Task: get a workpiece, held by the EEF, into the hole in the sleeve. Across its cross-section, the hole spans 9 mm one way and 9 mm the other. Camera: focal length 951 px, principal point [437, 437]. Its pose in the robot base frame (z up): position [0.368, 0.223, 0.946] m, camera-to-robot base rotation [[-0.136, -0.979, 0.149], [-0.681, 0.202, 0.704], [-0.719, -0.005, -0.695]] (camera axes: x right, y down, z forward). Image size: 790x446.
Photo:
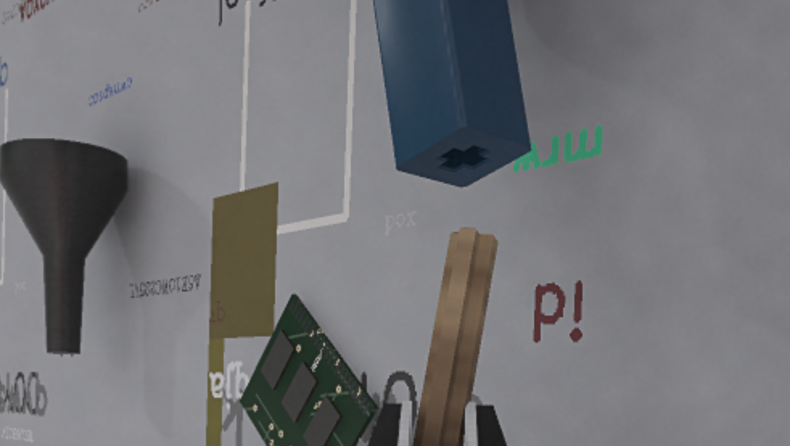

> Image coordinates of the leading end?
[474, 234]
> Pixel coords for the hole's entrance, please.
[463, 159]
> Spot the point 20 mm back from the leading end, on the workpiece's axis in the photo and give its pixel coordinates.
[456, 341]
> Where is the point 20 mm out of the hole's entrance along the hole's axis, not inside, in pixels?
[479, 263]
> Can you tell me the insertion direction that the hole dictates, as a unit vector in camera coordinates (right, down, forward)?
[-0.14, -0.98, 0.15]
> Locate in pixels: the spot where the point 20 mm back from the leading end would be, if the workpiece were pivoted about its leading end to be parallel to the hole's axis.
[490, 341]
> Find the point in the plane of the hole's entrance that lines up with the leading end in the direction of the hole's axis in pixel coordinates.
[463, 159]
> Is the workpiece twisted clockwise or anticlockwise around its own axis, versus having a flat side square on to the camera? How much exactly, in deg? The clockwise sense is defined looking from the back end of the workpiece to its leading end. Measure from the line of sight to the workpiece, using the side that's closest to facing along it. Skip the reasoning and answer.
20.1° anticlockwise
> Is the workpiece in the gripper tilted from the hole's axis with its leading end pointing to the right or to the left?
Right
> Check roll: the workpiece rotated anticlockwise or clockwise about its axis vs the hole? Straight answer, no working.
Clockwise
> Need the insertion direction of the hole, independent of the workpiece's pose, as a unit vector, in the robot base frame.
[1.00, 0.00, 0.00]
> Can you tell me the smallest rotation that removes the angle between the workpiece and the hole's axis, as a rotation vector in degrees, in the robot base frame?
[0, -12, 13]
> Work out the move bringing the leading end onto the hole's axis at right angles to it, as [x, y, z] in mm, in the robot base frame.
[0.0, -0.2, 0.1]
